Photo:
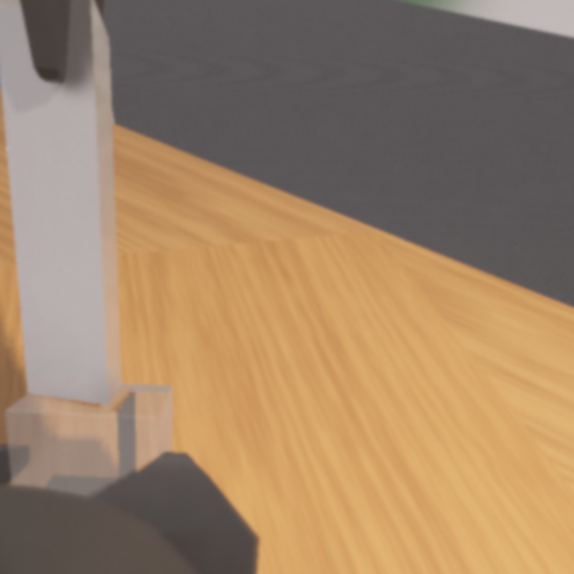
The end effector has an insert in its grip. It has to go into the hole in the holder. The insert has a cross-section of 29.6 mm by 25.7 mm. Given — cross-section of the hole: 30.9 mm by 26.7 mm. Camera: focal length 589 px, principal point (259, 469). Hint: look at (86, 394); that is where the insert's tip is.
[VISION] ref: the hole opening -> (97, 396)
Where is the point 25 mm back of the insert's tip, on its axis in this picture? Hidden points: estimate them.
(81, 308)

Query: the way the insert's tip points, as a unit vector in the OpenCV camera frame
[-0.04, 0.95, 0.31]

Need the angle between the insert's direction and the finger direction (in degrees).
5

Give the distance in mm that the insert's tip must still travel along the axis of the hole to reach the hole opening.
0.9 mm

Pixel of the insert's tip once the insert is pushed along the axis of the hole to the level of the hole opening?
(86, 397)

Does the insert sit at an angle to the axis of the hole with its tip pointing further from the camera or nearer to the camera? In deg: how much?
4° nearer

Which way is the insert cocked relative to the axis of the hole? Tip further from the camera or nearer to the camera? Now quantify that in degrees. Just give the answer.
4° nearer
